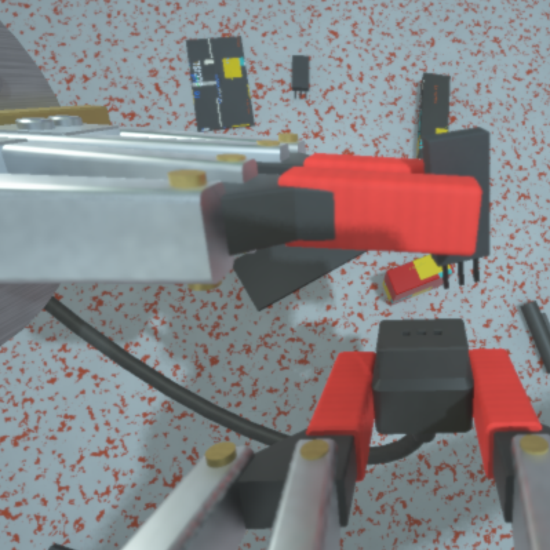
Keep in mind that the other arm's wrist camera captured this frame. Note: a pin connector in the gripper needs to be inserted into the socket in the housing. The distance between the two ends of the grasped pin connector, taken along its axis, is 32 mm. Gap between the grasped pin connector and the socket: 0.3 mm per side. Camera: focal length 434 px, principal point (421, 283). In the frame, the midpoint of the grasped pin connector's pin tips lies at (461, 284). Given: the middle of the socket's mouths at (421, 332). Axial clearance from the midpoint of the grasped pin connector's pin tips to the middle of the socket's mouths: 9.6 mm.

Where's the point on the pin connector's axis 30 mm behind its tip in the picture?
(456, 145)

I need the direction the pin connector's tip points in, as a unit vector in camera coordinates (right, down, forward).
[0.08, 0.84, 0.53]

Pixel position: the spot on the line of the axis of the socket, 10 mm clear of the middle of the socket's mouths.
(421, 291)

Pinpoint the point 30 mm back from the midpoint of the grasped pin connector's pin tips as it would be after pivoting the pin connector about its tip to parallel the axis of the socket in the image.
(464, 141)

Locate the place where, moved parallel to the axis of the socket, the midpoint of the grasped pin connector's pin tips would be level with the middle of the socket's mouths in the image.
(460, 322)

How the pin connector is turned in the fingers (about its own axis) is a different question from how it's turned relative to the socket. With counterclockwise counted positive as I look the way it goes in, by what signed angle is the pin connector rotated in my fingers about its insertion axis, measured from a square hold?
15°

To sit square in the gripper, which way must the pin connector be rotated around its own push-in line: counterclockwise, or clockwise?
It must be rotated clockwise, by 15 degrees.

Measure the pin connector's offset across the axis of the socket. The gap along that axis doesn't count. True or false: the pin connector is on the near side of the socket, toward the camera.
False

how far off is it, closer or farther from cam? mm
farther, 4.5 mm

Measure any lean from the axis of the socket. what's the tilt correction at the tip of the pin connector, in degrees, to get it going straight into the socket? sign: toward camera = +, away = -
+6°

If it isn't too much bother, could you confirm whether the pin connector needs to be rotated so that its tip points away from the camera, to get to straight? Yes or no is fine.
No

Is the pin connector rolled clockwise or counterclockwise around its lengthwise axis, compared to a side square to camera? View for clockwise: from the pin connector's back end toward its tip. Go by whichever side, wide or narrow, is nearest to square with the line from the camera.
Counterclockwise

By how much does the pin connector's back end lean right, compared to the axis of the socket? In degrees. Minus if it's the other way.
-3

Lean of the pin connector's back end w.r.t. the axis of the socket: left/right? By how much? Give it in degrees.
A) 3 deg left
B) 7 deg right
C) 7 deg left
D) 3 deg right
A

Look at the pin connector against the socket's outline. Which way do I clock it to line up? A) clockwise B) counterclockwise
A

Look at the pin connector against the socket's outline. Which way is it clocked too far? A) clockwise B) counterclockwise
B
